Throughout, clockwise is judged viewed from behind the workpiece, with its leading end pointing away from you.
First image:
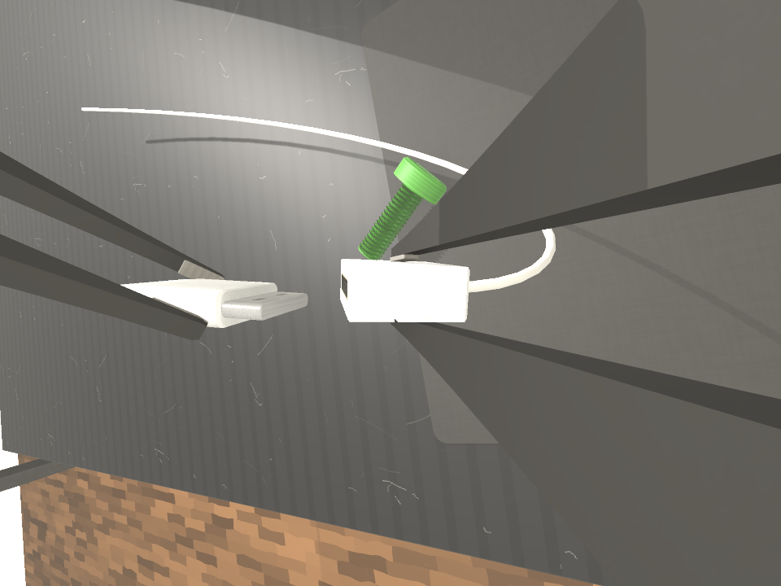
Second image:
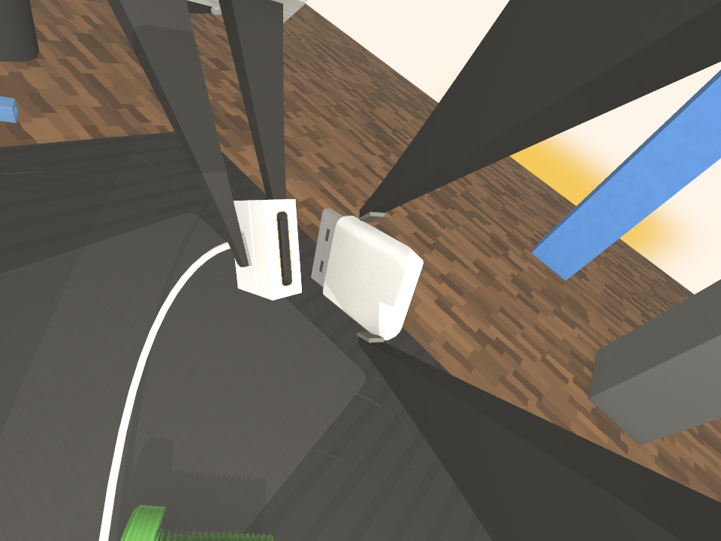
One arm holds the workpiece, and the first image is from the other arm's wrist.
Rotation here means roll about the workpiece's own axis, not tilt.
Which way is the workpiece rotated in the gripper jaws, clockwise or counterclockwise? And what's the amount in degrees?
13 degrees counterclockwise
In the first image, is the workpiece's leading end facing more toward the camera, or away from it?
Toward
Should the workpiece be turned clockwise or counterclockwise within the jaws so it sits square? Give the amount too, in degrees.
13 degrees clockwise
